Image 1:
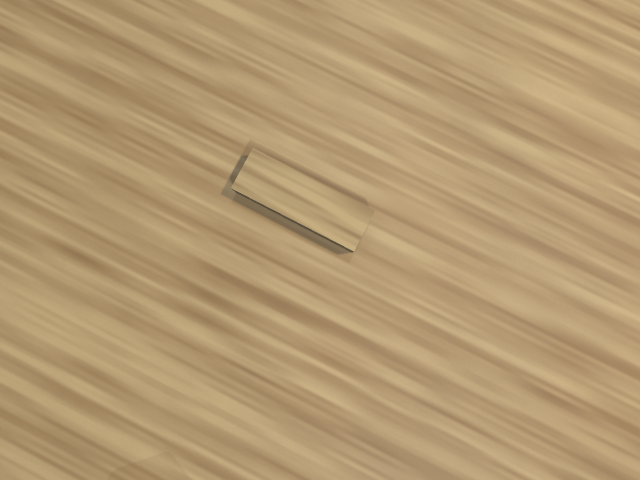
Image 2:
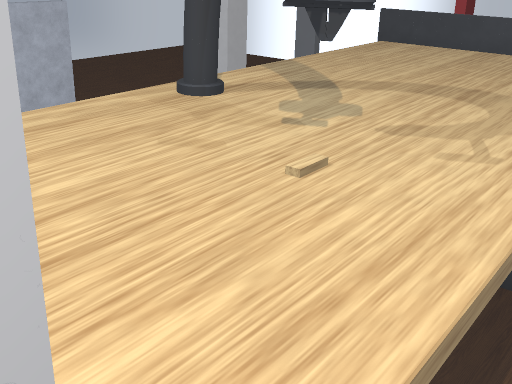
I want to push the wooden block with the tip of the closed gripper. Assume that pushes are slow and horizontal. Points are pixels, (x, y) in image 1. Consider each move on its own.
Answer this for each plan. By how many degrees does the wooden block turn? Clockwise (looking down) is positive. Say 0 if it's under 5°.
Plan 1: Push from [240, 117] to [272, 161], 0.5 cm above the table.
-17
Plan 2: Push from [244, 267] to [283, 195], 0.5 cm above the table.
31
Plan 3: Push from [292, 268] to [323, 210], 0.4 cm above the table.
-34
